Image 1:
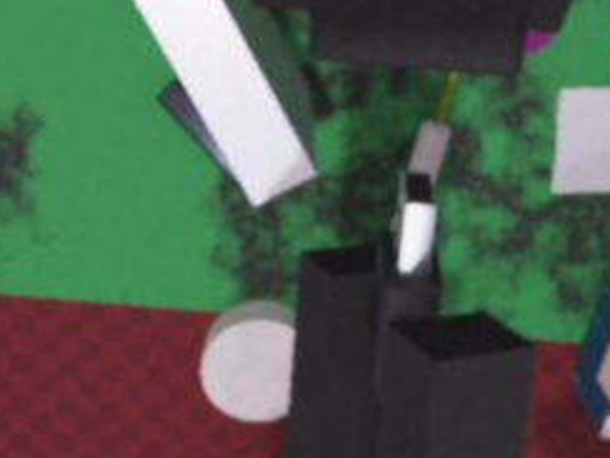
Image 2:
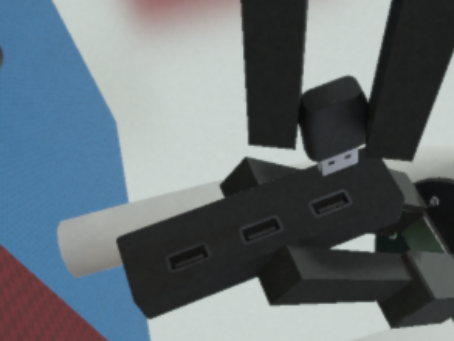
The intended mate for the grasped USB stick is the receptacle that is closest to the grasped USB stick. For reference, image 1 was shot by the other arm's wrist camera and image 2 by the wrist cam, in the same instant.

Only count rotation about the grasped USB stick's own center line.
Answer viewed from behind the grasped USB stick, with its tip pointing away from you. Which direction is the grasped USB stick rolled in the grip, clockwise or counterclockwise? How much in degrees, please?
26° counterclockwise
